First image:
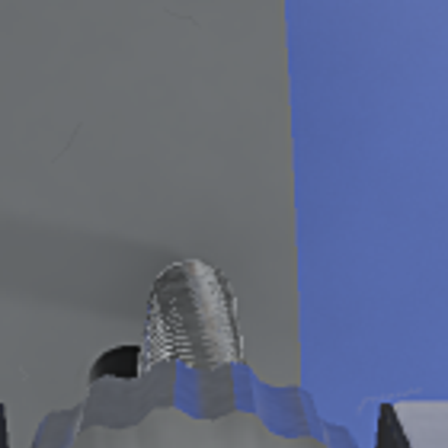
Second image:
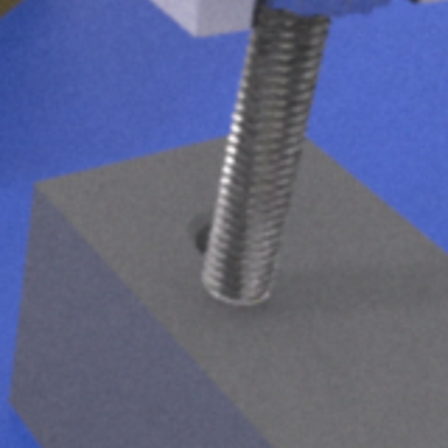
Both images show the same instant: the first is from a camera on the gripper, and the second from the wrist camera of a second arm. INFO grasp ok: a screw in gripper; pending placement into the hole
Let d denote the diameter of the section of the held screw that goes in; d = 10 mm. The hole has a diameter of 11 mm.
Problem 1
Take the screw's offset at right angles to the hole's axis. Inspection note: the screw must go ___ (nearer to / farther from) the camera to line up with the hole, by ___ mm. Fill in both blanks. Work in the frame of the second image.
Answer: Farther from, 14.5 mm

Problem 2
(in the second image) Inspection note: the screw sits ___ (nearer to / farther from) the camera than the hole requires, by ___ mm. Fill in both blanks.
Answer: Nearer to, 14.5 mm
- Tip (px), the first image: (191, 299)
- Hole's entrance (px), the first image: (130, 391)
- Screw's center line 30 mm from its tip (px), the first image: (191, 407)
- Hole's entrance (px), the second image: (232, 236)
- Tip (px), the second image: (236, 285)
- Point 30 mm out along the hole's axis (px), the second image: (267, 65)
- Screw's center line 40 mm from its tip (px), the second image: (288, 38)
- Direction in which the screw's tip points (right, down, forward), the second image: [-0.11, 0.86, 0.50]
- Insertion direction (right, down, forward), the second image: [-0.11, 0.86, 0.50]
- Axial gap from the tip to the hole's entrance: 2.3 mm
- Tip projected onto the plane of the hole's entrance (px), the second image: (233, 298)
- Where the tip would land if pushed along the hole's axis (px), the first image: (191, 293)
